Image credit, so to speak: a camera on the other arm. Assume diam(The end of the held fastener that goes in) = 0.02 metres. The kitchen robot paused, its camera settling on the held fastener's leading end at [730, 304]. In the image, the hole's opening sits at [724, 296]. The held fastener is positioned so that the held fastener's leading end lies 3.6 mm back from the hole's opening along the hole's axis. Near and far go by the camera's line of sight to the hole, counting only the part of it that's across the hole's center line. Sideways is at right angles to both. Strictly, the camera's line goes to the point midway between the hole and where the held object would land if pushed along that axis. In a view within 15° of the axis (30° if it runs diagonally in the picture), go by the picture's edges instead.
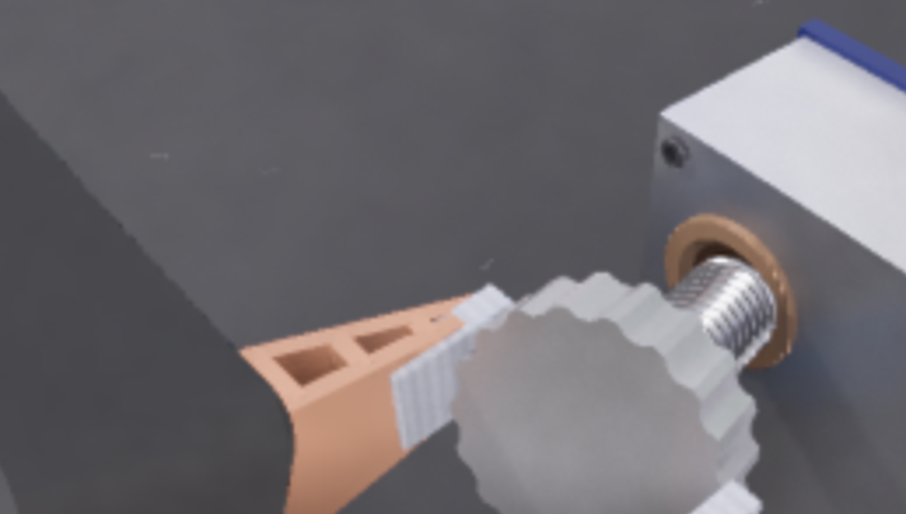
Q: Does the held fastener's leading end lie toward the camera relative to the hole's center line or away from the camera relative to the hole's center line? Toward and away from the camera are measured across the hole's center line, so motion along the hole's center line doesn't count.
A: toward
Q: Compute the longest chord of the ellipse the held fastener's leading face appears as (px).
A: 95 px
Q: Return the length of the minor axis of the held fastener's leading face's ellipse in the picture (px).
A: 80 px
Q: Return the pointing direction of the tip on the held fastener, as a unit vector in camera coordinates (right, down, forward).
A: [0.55, -0.36, 0.76]
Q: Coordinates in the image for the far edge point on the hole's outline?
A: [699, 314]
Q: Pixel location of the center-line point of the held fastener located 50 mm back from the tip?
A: [606, 425]
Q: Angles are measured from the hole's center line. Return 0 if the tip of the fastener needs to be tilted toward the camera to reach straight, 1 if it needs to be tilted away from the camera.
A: 0
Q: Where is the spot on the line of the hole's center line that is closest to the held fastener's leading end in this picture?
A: [712, 304]
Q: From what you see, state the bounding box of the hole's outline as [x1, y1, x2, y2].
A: [685, 248, 765, 343]
